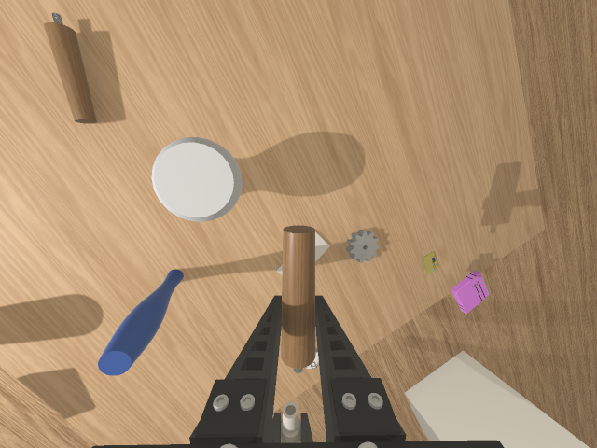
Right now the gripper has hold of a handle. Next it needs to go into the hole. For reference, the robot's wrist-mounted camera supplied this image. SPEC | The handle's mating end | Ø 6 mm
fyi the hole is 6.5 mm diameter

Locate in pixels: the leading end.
(298, 369)
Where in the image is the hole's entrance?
(290, 410)
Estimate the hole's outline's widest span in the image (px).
11 px
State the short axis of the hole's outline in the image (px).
10 px
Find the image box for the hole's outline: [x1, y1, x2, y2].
[285, 404, 295, 415]
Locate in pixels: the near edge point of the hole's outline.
(290, 415)
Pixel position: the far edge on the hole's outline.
(290, 404)
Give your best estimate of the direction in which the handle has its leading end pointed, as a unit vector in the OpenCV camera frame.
[-0.01, 0.97, 0.24]
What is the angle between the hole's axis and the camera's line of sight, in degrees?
35°
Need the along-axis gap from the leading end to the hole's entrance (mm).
27.4 mm
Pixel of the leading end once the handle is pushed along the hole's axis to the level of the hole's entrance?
(298, 403)
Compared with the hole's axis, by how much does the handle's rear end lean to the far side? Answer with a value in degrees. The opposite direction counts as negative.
2
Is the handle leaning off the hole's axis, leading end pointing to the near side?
Yes
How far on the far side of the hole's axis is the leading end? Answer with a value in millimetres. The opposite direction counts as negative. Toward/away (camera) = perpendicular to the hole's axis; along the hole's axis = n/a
4.2
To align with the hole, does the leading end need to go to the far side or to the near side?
Near side
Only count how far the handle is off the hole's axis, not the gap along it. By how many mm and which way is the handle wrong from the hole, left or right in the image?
4.9 mm right
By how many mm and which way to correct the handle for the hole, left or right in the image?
4.9 mm left
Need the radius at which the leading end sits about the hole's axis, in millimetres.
6.4 mm
